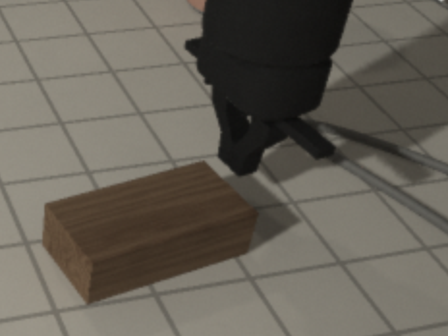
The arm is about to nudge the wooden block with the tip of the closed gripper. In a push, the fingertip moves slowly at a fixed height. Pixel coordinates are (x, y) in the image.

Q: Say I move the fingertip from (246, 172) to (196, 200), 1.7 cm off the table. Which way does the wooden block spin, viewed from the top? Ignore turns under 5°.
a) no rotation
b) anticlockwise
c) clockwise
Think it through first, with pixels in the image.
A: In the image, it goes mostly left.
The center of mass is at (148, 229).
The push's line passes through the center of mass.
Pushing left, through the center of mass, slides it with almost no turn.
Answer: a
